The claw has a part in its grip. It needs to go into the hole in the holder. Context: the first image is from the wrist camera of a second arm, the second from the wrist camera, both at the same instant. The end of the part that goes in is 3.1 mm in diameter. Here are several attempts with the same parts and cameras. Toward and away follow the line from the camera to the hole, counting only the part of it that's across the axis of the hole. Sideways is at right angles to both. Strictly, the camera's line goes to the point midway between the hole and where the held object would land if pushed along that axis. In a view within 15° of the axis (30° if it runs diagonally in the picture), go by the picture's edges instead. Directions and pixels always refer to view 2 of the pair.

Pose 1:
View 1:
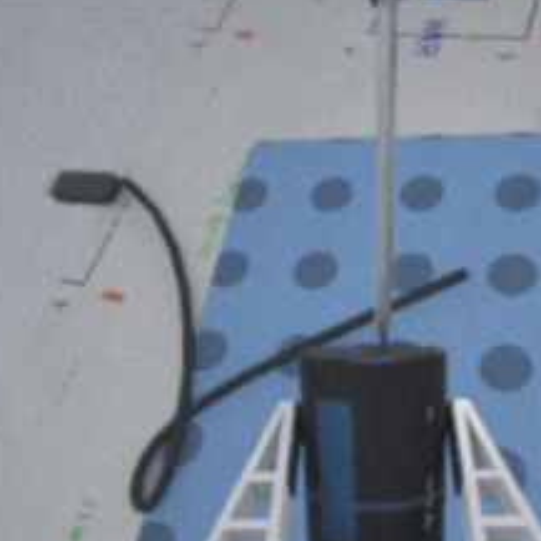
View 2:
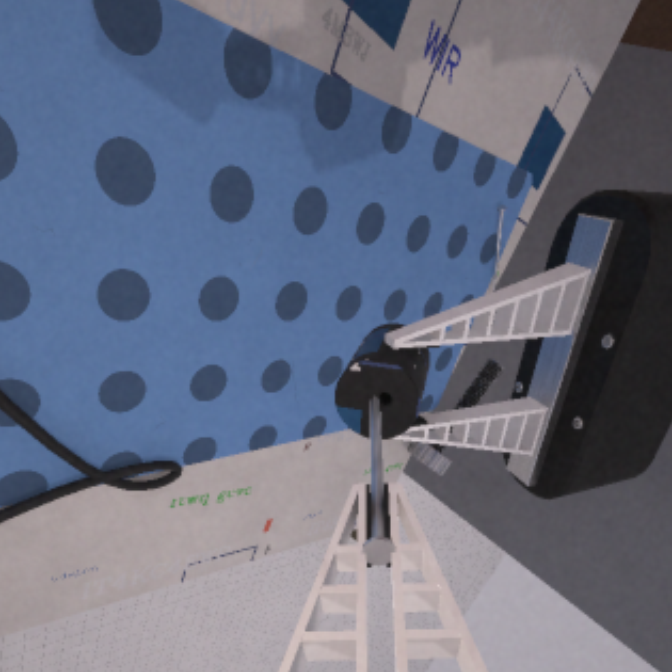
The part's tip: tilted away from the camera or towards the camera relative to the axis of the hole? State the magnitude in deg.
away, 4 deg
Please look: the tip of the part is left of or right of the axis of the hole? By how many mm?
left, 3.5 mm
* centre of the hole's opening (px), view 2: (384, 399)
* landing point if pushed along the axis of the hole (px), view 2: (374, 395)

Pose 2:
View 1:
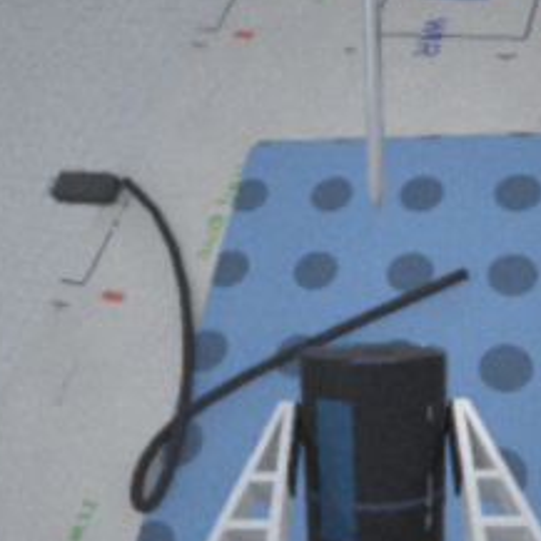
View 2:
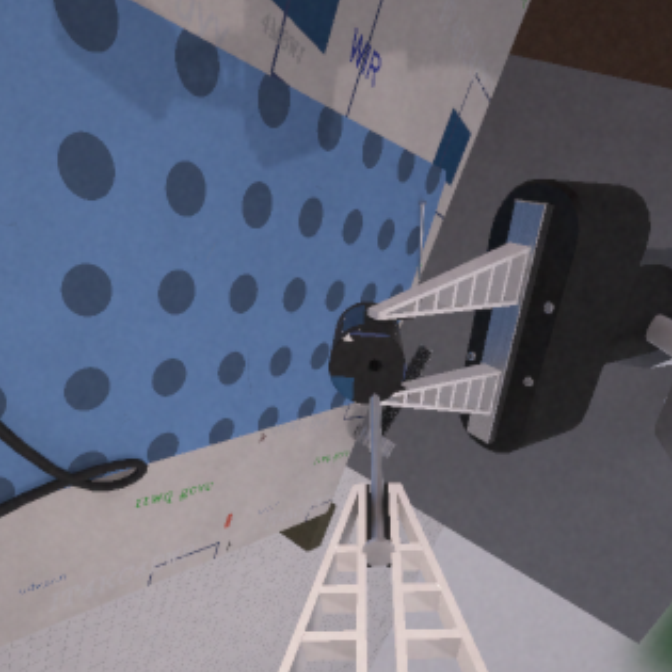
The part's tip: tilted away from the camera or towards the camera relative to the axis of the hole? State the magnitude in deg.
towards, 1 deg
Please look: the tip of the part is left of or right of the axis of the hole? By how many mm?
left, 0.1 mm
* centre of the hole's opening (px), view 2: (374, 366)
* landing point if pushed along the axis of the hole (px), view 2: (374, 366)

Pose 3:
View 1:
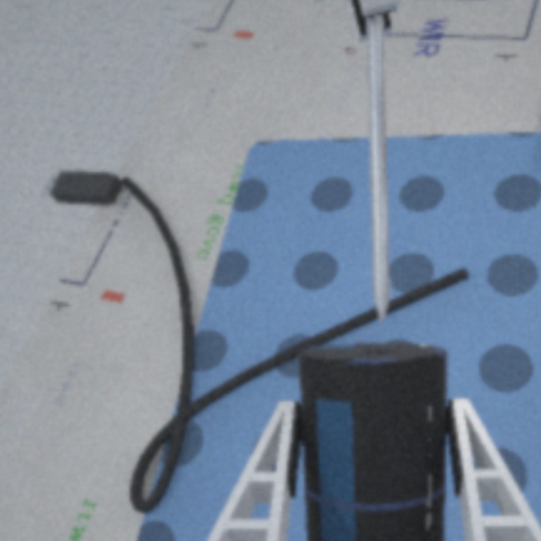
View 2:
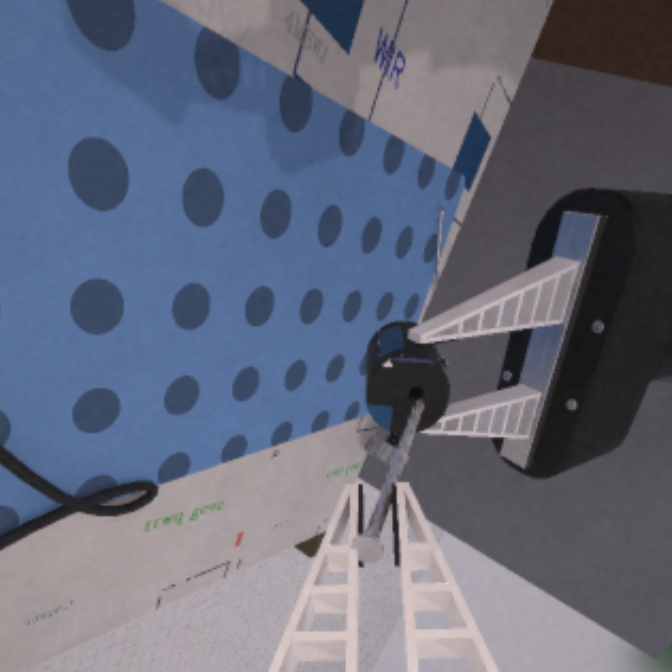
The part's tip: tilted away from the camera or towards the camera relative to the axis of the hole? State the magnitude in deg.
away, 4 deg
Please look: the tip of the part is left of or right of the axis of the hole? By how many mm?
right, 1.3 mm
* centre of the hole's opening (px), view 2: (416, 394)
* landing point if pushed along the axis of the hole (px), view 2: (419, 392)

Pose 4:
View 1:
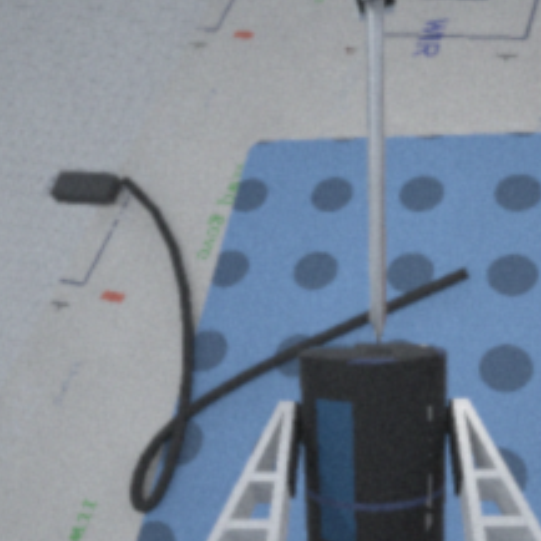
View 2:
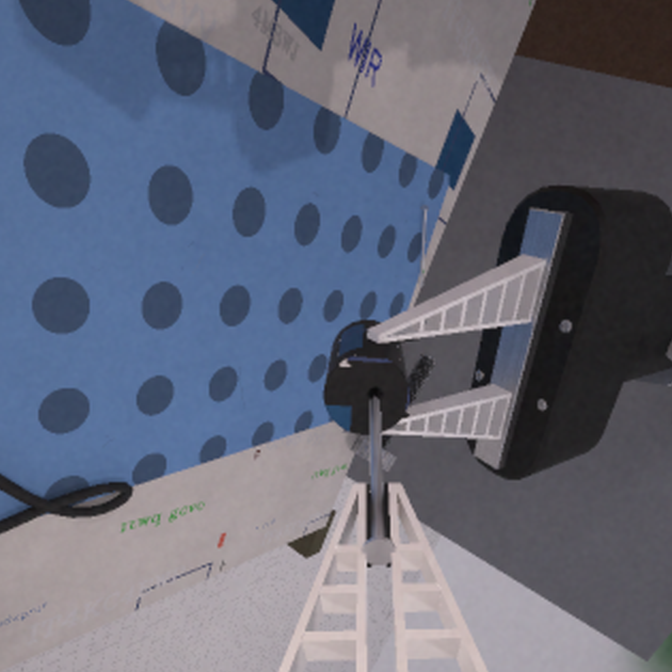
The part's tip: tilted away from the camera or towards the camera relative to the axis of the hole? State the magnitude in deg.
0 deg
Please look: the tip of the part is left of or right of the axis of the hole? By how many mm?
0.0 mm
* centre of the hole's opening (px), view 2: (374, 394)
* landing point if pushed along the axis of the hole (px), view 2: (374, 394)

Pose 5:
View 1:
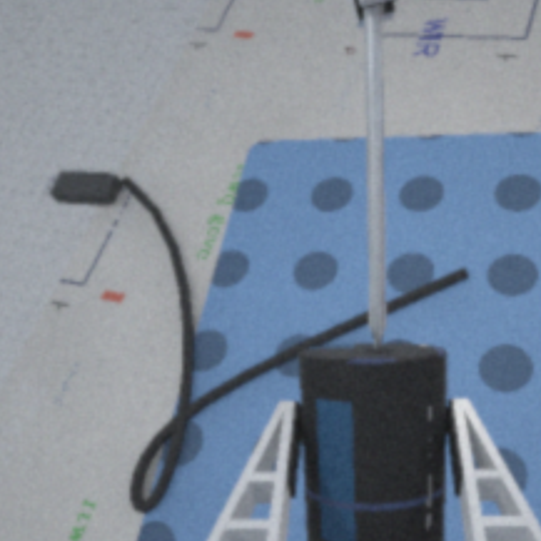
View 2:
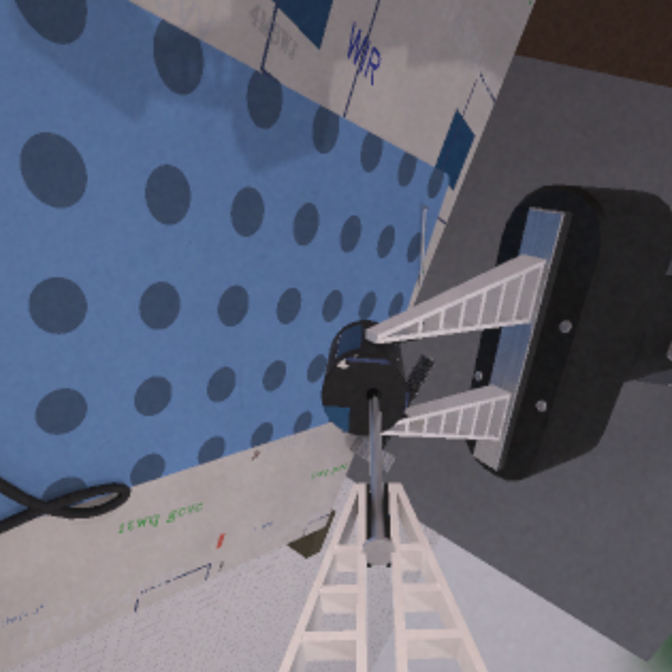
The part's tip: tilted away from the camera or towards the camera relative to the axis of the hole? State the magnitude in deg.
0 deg
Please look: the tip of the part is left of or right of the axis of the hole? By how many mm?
right, 0.6 mm
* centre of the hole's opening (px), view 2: (373, 395)
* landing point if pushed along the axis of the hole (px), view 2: (374, 395)

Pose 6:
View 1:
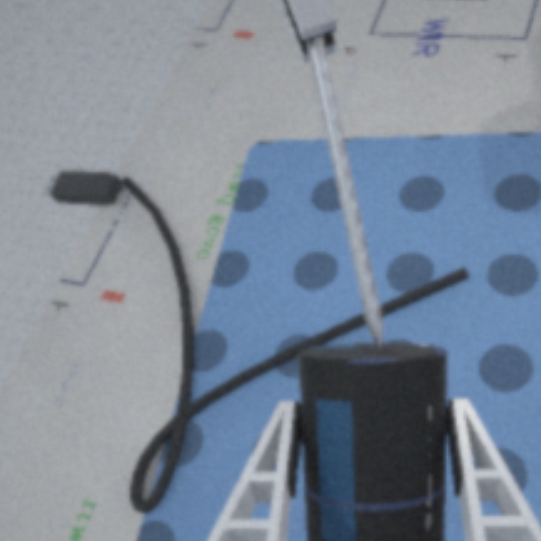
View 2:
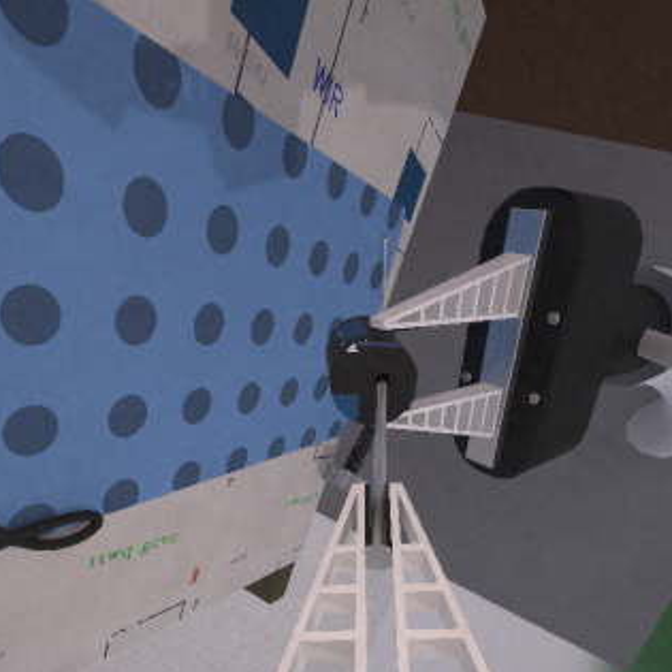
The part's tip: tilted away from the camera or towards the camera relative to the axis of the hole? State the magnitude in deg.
towards, 6 deg
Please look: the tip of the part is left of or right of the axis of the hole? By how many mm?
left, 0.1 mm
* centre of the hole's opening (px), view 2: (382, 380)
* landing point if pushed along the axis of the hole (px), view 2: (381, 379)
